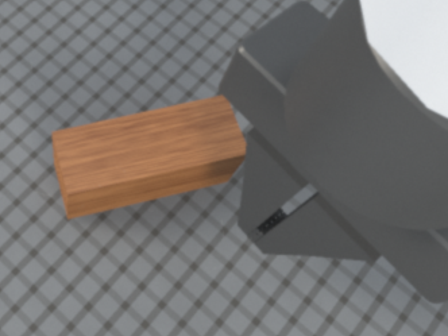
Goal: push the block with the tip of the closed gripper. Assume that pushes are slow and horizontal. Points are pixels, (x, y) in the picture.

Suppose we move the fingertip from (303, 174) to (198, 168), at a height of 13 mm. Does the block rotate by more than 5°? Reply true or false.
false
